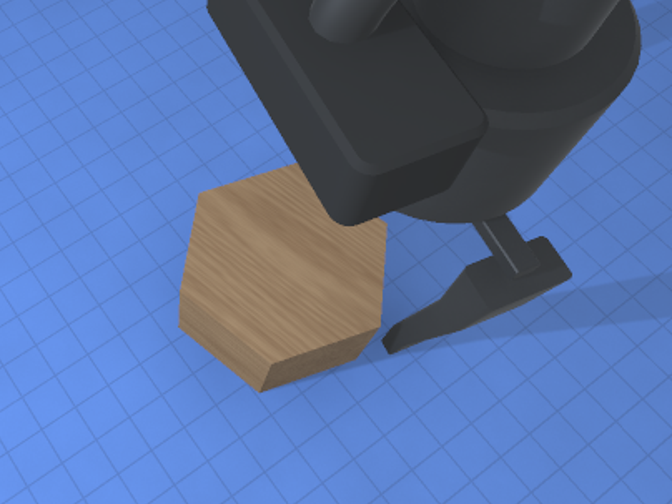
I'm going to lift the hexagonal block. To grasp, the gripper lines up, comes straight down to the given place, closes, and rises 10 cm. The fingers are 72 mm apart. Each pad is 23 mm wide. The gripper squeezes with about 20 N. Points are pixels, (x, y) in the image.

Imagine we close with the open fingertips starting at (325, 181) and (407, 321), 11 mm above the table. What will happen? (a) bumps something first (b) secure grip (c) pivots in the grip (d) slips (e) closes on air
d
